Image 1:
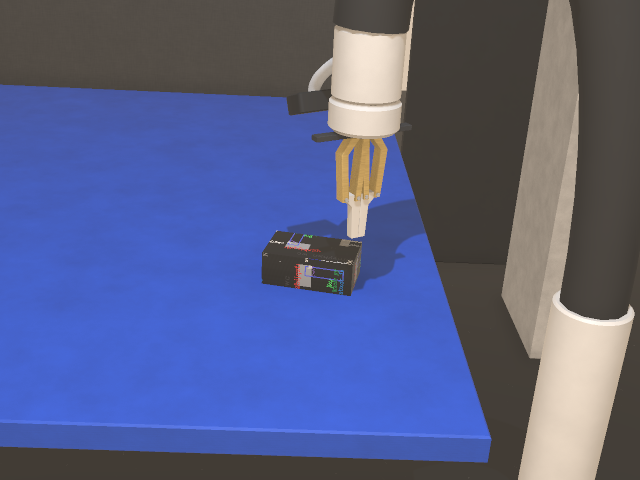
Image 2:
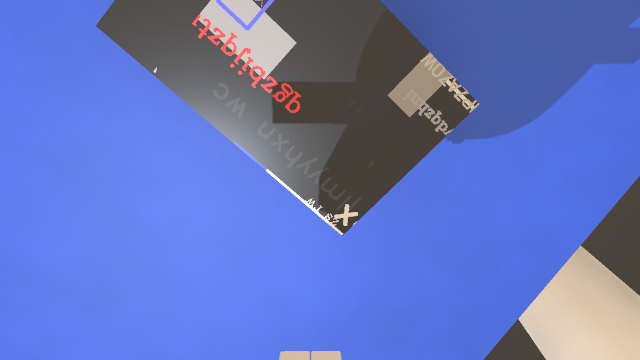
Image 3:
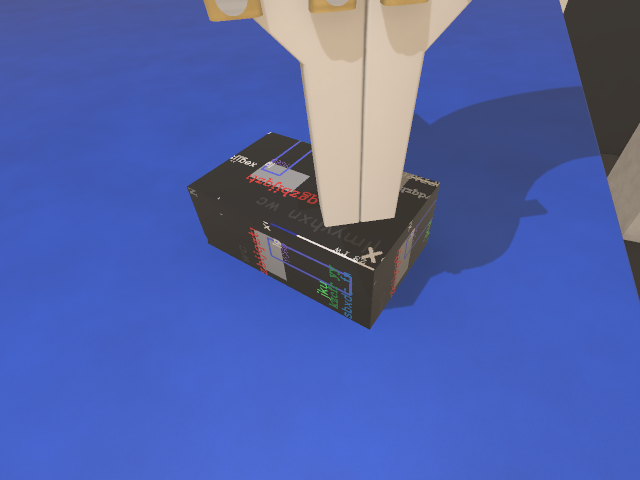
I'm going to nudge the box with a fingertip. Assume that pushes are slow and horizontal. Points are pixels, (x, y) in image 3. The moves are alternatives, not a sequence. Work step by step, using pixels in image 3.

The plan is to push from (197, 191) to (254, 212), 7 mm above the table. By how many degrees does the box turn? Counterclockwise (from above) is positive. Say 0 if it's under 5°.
Center of mass: (312, 216)
Looking along the push, its line passes 1 mm right of the center of mass.
That leaves almost no lever to turn it.
Answer: 0

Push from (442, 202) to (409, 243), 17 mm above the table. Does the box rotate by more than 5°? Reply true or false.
Center of mass: (312, 216)
Looking along the push, its line passes 51 mm left of the center of mass.
Pushing on the left turns it clockwise.
Answer: true

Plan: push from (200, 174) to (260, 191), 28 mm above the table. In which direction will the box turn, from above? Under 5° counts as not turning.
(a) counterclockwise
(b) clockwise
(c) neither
Center of mass: (312, 216)
The line of the push goes through the center of mass.
That leaves almost no lever to turn it.
Answer: c
